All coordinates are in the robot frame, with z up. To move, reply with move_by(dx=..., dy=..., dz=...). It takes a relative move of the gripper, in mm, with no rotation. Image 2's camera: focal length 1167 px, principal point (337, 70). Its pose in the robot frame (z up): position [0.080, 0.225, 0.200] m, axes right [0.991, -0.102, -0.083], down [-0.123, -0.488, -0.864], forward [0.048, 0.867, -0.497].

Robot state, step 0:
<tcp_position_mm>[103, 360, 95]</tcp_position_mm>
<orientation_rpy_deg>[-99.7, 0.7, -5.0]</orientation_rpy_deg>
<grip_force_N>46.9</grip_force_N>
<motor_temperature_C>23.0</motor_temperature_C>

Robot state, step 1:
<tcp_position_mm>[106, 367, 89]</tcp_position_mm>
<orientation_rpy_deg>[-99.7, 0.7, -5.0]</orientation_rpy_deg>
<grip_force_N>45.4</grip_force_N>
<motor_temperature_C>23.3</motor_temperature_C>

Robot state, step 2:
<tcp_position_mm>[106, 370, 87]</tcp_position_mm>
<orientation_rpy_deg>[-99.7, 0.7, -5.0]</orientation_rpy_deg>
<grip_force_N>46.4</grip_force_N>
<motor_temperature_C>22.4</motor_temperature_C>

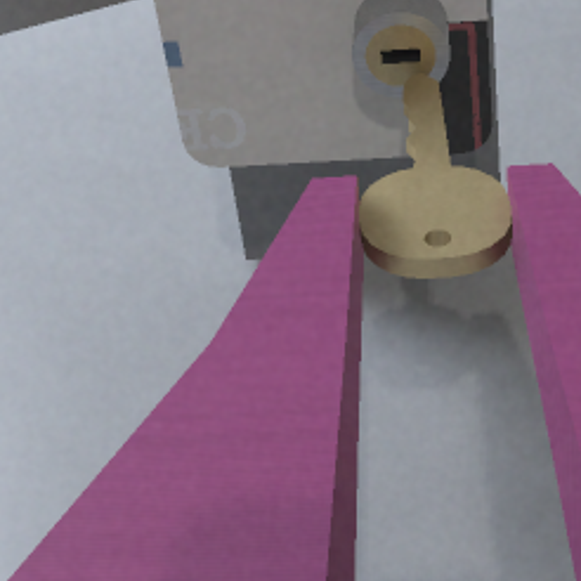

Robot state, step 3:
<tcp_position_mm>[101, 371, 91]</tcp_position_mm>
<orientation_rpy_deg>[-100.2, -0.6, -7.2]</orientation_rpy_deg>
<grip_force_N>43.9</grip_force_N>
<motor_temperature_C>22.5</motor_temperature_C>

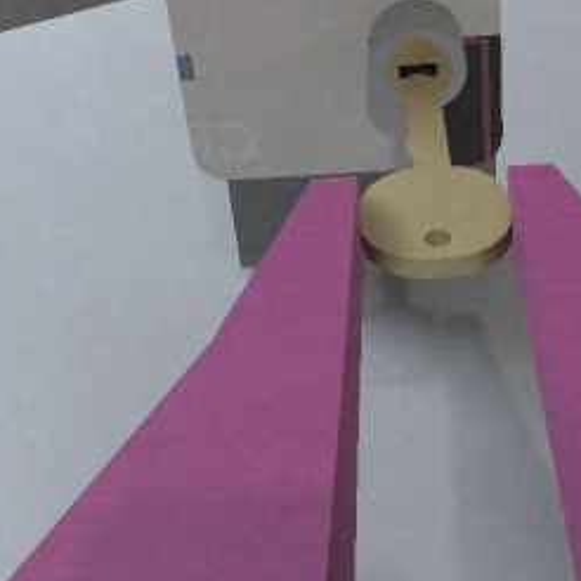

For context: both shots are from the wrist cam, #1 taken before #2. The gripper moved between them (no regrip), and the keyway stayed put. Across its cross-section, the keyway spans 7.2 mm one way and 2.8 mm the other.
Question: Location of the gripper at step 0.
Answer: [103, 360, 95]
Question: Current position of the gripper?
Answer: [101, 371, 91]
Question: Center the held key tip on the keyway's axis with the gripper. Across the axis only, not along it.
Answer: move_by(dx=0, dy=0, dz=1)
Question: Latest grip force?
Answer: 43.9 N
